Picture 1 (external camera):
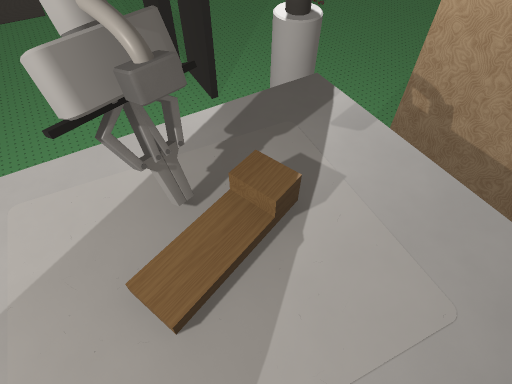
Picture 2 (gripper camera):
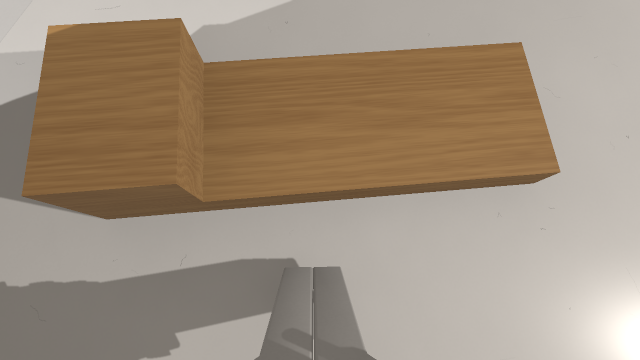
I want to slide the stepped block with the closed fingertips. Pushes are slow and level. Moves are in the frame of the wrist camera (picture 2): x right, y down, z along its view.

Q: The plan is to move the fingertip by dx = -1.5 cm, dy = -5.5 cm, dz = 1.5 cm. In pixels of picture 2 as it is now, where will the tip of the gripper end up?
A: [273, 131]

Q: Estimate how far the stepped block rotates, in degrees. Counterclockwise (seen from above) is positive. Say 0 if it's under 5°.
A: 0
